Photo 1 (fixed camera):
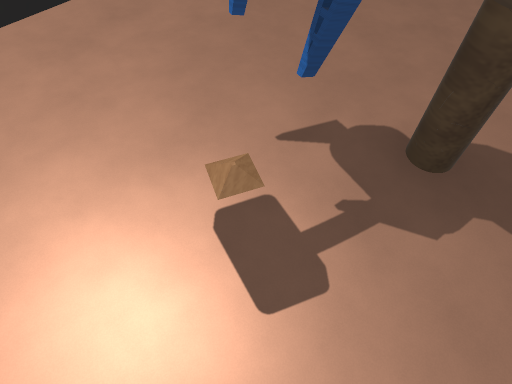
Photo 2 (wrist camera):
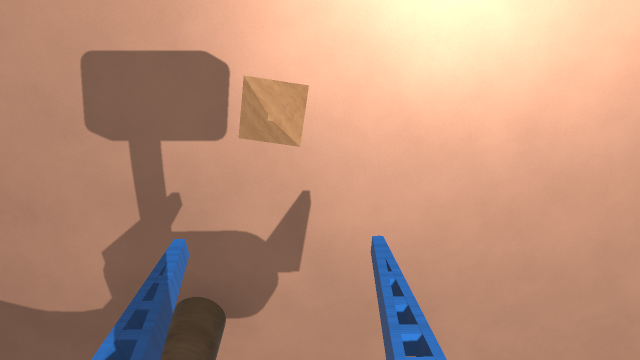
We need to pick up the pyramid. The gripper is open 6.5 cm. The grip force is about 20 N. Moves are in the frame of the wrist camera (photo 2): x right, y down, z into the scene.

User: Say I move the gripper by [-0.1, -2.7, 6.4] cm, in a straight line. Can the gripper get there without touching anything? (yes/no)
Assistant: yes

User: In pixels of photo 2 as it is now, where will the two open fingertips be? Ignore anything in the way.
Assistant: [225, 173] and [353, 172]

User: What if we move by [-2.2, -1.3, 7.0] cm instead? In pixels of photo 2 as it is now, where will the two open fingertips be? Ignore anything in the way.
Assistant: [186, 199] and [311, 198]

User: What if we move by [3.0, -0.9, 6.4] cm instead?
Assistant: [287, 209] and [415, 207]
